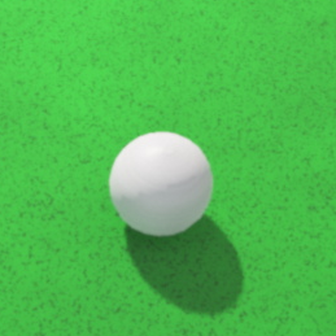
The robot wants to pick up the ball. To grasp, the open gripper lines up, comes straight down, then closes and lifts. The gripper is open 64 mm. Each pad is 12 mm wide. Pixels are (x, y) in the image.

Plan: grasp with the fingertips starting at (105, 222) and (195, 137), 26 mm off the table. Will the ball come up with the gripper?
Yes
